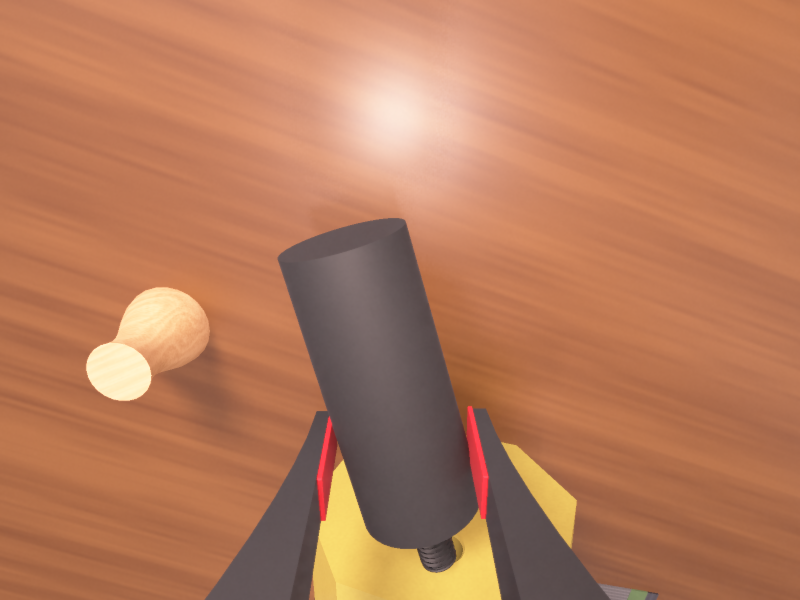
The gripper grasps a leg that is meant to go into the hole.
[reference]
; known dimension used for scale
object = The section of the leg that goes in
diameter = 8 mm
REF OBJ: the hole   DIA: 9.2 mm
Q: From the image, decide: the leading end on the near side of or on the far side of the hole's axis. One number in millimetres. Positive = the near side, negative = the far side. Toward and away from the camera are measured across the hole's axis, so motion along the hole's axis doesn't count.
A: 4
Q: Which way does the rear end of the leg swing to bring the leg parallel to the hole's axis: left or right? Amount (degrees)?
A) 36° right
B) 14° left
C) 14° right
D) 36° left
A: C
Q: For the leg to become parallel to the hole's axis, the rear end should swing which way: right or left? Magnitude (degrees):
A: 14° right
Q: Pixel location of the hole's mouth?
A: (442, 546)
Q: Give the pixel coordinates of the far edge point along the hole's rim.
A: (442, 531)
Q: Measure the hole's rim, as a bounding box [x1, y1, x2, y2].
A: [421, 531, 462, 562]
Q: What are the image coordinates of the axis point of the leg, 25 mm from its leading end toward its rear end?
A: (410, 463)
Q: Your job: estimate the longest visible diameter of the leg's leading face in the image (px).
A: 36
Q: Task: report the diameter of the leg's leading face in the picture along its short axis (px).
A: 27
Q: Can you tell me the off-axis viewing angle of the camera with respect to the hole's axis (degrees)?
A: 46
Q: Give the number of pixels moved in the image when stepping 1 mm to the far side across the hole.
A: 3.4
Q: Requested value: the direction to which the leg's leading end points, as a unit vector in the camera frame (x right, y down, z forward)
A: [0.26, 0.91, 0.31]
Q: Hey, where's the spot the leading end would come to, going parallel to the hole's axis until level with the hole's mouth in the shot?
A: (439, 562)
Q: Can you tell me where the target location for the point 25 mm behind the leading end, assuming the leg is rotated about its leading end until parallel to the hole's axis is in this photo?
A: (439, 460)
